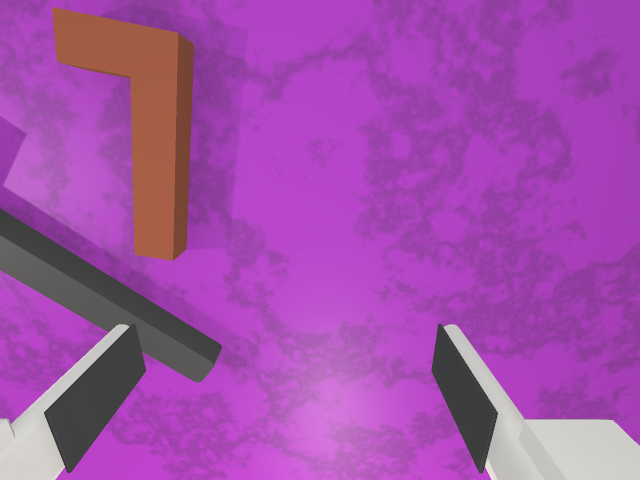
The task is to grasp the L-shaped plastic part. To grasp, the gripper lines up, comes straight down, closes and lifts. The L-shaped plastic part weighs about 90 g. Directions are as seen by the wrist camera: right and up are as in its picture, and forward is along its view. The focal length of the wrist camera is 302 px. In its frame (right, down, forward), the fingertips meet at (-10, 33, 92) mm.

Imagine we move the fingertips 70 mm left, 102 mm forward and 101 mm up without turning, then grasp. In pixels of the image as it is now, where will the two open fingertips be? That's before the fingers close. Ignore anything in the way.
(125, 132) and (264, 132)

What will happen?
It's held firmly, and lifts cleanly.
